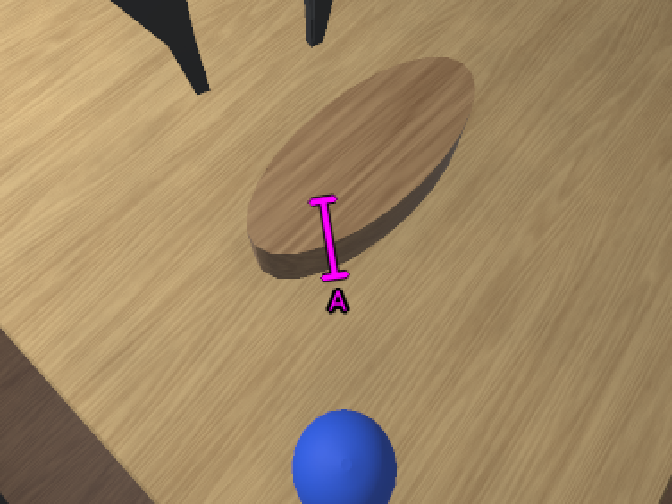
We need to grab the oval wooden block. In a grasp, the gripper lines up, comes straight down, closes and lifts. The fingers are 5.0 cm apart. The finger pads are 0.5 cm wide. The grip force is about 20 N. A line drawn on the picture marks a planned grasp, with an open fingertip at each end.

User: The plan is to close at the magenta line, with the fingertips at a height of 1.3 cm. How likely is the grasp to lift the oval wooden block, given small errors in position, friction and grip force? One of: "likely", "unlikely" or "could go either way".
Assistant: unlikely
